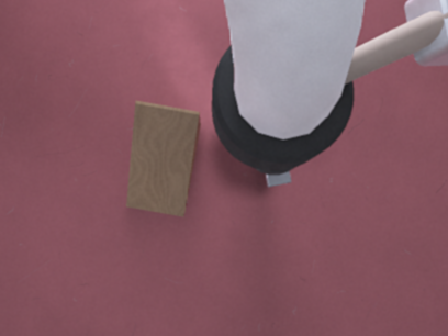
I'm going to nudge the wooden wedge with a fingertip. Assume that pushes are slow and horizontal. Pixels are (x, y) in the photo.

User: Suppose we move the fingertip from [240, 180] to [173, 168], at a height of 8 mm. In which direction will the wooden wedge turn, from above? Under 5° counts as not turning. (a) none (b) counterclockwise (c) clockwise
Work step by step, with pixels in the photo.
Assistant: In the photo, it goes mostly left.
The center of mass is at [164, 149].
The push's line passes below the center of mass.
Pushing left, below the center of mass, turns it clockwise.
Answer: c
